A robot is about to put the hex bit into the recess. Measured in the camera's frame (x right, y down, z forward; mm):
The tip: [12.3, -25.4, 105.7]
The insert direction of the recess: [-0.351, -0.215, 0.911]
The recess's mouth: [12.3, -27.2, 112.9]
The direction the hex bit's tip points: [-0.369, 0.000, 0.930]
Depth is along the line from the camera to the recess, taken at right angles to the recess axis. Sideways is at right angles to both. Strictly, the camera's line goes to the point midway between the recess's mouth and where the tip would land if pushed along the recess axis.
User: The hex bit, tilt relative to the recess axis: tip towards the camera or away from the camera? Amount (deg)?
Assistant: towards, 2°

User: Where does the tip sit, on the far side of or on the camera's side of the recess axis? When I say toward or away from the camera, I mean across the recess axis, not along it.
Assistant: camera's side

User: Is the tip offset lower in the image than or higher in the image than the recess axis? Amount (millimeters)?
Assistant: 0.0 mm

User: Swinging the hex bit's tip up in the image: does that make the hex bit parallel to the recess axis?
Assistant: yes
